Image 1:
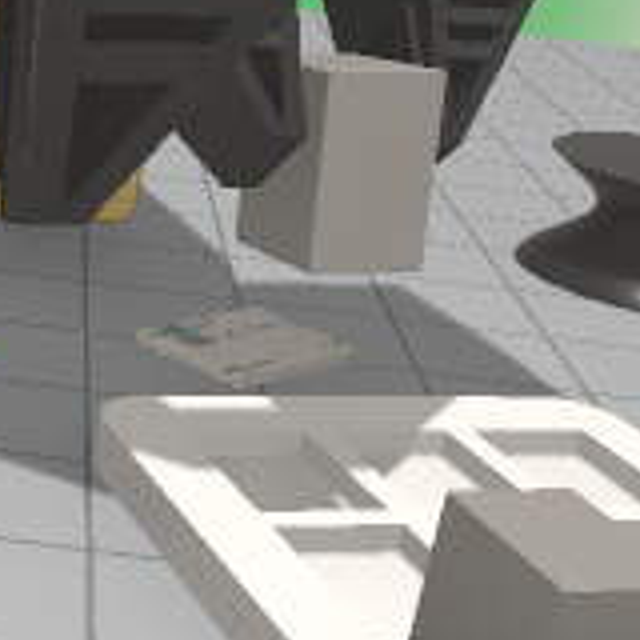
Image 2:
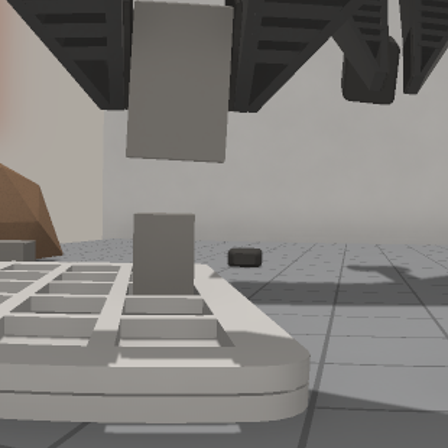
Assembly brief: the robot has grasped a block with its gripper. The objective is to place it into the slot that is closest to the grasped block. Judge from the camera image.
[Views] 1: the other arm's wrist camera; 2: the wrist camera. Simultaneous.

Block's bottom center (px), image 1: x=324, y=256
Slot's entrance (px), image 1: x=282, y=469
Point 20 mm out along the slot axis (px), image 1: x=311, y=333
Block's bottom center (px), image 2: x=173, y=157
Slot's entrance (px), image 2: x=171, y=331
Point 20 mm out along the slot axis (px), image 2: x=172, y=217
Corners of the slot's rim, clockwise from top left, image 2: x=120, y=318, x=216, y=318, x=235, y=346, x=114, y=346
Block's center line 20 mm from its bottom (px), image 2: x=179, y=42
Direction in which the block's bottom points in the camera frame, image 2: [-0.06, 0.99, 0.13]
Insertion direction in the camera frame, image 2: [-0.01, 1.00, 0.01]
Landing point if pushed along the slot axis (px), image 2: x=171, y=332
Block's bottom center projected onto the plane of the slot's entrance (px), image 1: x=280, y=466
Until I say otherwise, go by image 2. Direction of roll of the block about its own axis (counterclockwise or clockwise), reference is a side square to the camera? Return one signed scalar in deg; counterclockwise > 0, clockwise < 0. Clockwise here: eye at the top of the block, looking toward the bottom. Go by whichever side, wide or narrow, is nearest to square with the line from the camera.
2
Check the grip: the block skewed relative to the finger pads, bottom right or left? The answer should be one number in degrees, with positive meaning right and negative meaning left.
-3
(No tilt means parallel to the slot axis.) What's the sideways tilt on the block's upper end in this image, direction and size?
Right, 3°
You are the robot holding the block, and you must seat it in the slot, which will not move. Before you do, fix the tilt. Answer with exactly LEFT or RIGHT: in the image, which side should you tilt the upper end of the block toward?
LEFT
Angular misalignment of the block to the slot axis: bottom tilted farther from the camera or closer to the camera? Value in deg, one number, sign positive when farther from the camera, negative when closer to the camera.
7
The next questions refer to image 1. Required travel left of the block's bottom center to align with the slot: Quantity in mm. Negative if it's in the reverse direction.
-0.3
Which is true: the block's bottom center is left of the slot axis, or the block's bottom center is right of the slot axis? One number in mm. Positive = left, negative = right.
0.3
